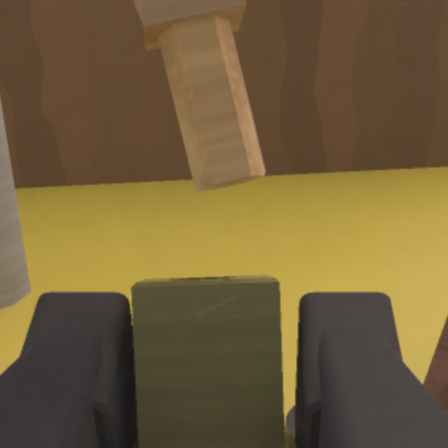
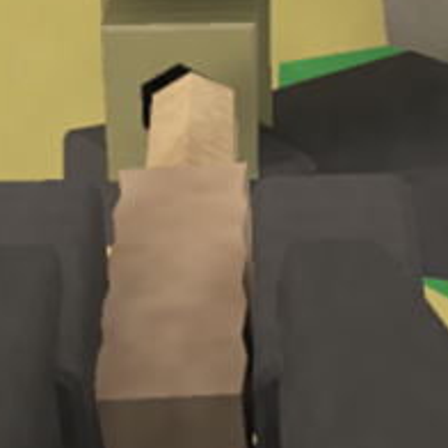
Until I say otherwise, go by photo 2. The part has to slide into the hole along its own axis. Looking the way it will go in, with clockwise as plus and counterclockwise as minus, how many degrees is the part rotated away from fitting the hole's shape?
-3.1°
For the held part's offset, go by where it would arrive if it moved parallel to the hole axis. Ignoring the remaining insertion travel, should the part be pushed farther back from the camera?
Yes.
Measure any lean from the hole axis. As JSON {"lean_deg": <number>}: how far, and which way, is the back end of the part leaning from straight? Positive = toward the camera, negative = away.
{"lean_deg": -11.6}
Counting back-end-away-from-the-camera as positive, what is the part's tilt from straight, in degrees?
11.6 degrees
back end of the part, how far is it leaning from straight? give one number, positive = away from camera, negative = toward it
+11.6°
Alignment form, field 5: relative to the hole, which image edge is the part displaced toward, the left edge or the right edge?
Right edge
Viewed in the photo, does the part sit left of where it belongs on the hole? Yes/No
No
